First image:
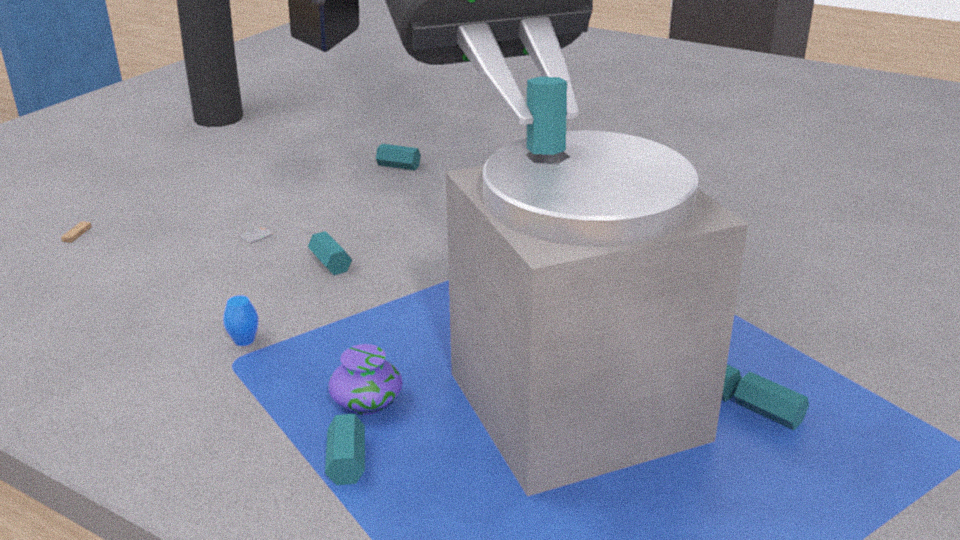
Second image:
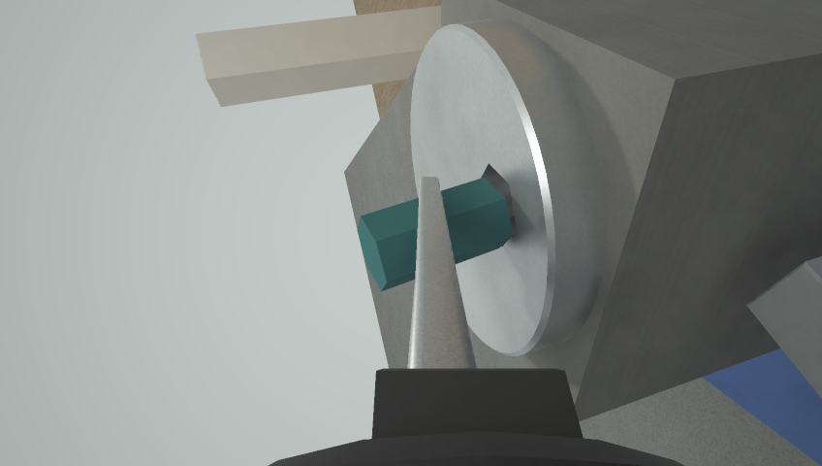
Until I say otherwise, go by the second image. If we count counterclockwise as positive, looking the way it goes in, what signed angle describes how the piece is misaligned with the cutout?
-4°

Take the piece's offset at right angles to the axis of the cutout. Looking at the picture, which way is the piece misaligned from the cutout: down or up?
Down

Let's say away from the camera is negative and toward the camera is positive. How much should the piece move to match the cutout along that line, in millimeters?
-2 mm

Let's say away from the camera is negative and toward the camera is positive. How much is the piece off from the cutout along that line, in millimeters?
+2 mm

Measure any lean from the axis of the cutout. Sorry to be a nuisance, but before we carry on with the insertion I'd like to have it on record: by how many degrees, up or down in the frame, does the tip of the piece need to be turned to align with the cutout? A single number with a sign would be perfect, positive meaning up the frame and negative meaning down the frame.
-5°

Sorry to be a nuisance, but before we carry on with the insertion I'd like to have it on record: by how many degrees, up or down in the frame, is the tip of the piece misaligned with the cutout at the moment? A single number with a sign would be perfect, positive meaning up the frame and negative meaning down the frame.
+5°

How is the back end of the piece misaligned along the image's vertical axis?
Tilted down

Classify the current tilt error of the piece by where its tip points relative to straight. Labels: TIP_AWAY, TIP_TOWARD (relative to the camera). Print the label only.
TIP_AWAY

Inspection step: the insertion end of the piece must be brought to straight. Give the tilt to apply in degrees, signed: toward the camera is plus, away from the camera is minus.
3°

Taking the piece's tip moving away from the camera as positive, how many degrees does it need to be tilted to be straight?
-3°
